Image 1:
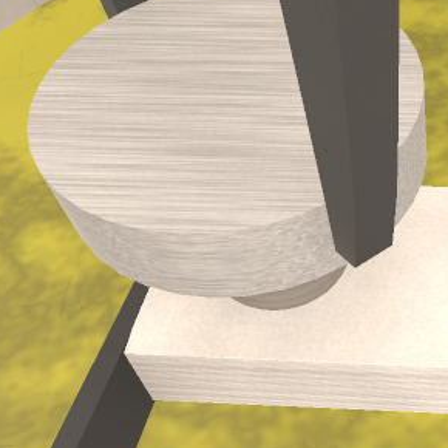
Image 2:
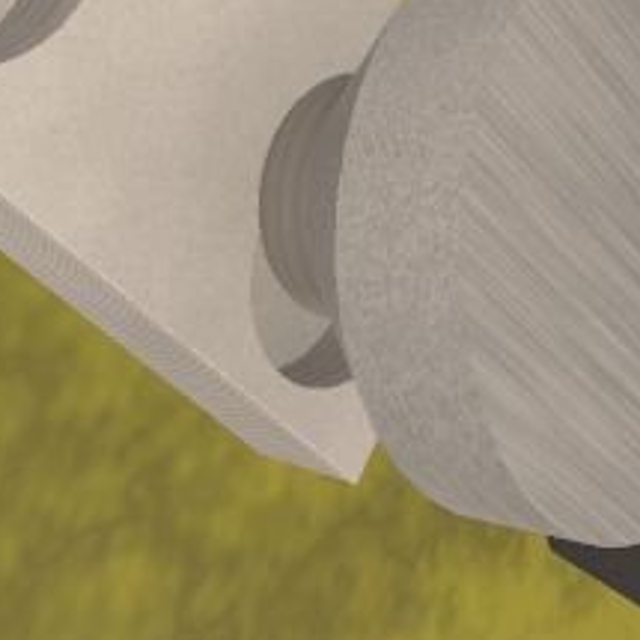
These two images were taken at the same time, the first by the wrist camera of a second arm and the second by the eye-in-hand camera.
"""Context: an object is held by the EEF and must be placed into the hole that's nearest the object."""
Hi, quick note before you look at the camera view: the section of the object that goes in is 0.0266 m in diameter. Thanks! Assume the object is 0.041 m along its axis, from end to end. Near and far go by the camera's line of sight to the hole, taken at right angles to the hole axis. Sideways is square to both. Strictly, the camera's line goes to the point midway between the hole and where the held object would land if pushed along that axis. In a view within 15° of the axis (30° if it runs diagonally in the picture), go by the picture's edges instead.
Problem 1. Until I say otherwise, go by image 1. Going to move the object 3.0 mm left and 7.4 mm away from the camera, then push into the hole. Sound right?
No. Tilt the object's back end 3° away from the camera, pivoting on its tip. Then make that move, and guide it straight in.
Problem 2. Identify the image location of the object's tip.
[282, 257]
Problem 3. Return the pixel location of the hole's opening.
[261, 238]
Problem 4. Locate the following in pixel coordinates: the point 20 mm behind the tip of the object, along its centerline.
[260, 184]
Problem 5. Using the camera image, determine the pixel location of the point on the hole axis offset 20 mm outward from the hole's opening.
[236, 161]
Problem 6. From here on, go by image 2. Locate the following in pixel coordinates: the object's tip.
[341, 192]
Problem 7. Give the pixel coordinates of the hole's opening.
[340, 262]
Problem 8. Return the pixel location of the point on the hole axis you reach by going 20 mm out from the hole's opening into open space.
[477, 288]
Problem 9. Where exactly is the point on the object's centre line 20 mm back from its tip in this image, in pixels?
[481, 202]
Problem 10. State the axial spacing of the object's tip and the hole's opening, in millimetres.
0.9 mm
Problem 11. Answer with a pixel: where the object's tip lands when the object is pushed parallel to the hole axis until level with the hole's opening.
[335, 192]
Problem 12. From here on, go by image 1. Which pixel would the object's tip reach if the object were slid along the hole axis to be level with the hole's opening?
[283, 260]
